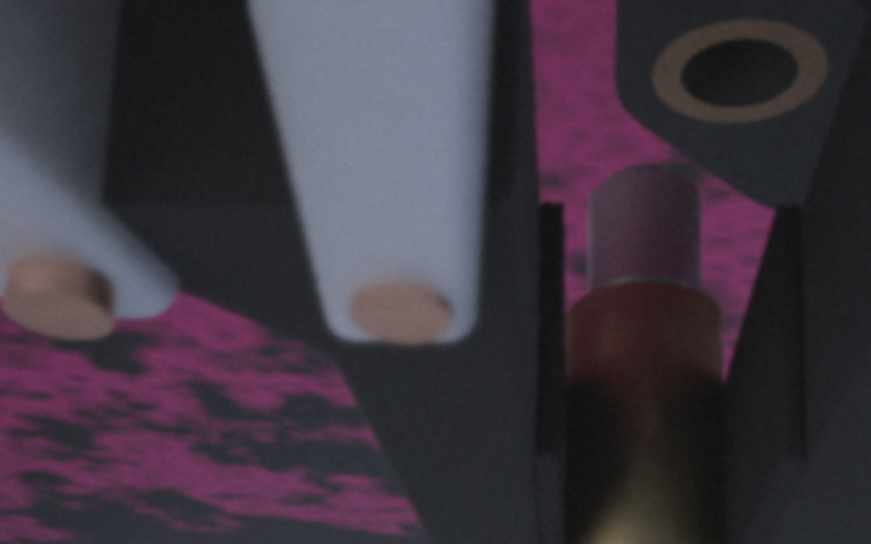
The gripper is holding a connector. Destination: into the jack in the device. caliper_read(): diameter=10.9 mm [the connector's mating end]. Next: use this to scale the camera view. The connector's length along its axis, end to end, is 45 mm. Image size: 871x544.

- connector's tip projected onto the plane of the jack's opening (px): [645, 88]
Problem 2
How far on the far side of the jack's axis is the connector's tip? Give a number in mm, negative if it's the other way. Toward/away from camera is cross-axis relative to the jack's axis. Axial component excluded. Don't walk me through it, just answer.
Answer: 1.6
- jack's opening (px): [739, 74]
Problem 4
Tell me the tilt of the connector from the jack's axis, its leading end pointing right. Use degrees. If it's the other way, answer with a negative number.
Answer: -1
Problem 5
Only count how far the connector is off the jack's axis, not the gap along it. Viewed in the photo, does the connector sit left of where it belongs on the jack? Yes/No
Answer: Yes
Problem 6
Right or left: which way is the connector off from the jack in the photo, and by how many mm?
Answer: Left, 9.0 mm
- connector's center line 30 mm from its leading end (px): [643, 480]
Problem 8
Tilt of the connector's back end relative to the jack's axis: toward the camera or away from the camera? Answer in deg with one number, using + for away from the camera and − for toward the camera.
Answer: -6
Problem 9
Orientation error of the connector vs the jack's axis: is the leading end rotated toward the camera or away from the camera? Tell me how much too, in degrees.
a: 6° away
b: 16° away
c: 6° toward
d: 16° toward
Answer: a
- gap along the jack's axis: 10.3 mm
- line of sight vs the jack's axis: 58°
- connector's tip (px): [644, 188]
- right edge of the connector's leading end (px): [683, 186]
